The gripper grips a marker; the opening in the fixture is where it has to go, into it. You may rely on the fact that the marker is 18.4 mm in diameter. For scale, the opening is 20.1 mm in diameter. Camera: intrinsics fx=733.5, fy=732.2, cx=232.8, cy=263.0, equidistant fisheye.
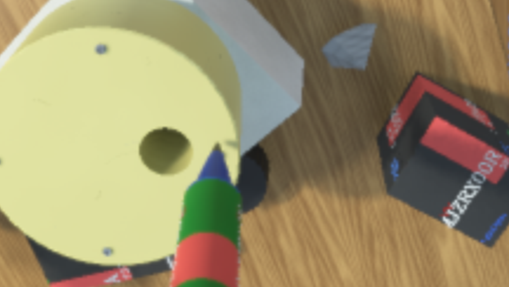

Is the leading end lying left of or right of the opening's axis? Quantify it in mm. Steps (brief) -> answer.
Leading end at (217, 144), opening at (165, 151)
Gap along the axis ≈ 3.5 mm
Pushed straight in, it lands at (218, 140)
Its miss has a component of 49.6 px right
Scale that way ≈ 2.73 px/mm
Offset = 49.6 / 2.73 = 18.2 mm
Final answer: 18.2 mm right
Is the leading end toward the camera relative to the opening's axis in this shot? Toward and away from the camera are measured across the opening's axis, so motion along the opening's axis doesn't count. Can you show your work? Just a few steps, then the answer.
Leading end at (217, 144), opening at (165, 151)
Gap along the axis ≈ 3.5 mm
Pushed straight in, it lands at (218, 140)
Its miss has a component of 19.3 px toward the camera
Scale that way ≈ 2.41 px/mm
Offset = 19.3 / 2.41 = 8.0 mm
Final answer: Yes
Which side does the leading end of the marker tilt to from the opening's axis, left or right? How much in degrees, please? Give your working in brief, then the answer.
Leading end at (217, 144)
50 mm back along its center line: (210, 220)
If it were straight, that would be at (210, 220)
The difference has a component of 0.0 px left
At about 3.3 px/mm, that's 0.0 / 3.3 = 0.0 mm
Its tail end leans asin(0.0 / 50) = 0° that way
Final answer: 0°
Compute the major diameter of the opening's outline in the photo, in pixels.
54
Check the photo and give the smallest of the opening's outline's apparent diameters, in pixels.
47
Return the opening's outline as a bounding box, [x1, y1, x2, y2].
[139, 127, 192, 175]
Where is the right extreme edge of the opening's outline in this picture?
(192, 155)
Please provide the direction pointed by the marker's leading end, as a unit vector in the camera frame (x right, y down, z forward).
[0.02, -0.59, 0.80]
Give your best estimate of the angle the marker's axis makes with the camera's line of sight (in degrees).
27
